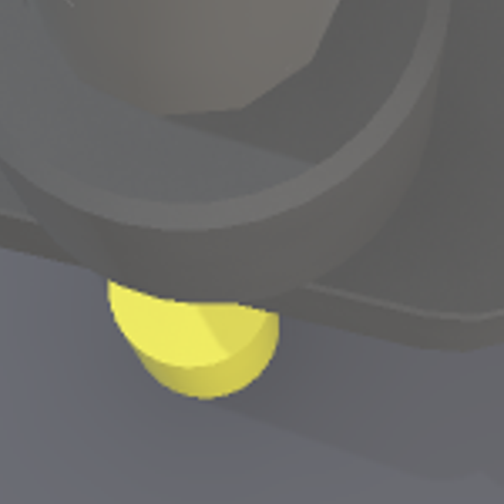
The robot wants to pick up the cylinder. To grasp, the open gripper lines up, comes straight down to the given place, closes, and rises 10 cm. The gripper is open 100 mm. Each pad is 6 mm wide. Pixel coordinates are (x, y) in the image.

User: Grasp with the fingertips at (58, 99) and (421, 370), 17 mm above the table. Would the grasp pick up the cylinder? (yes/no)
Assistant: no
